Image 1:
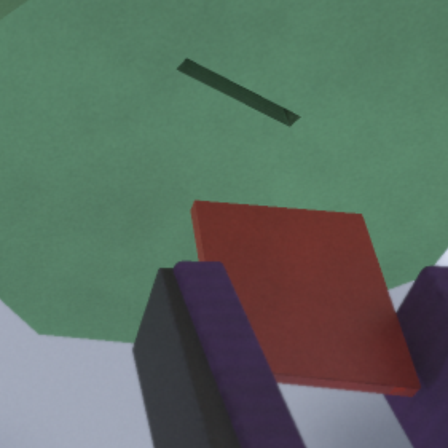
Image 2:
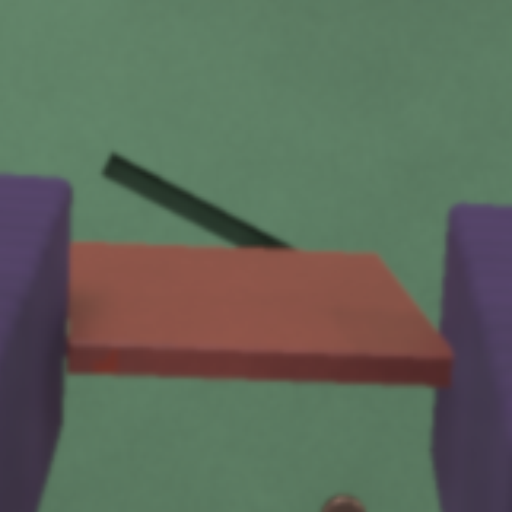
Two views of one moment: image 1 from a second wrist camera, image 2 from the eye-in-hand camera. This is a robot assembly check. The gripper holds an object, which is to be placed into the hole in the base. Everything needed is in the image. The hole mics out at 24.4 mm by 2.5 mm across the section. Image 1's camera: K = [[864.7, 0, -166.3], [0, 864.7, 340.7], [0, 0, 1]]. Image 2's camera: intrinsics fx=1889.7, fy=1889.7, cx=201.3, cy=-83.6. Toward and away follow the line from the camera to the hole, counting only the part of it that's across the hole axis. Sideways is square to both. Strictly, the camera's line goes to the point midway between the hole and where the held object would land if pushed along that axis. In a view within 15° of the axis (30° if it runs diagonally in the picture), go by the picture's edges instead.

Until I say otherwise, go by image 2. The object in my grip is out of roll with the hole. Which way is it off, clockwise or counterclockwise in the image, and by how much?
Counterclockwise, by 25°.
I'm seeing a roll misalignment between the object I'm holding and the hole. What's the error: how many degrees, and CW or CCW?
25° CCW
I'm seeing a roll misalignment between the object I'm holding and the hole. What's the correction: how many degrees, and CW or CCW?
25° CW
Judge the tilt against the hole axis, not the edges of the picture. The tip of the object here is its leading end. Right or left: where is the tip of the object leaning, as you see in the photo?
left
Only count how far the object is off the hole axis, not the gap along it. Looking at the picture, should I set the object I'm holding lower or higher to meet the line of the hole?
lower
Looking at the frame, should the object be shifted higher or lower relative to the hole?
Lower
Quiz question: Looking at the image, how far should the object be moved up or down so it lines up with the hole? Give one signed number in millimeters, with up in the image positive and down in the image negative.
-2.0 mm
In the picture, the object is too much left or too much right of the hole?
Too much left
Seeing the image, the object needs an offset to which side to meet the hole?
The right
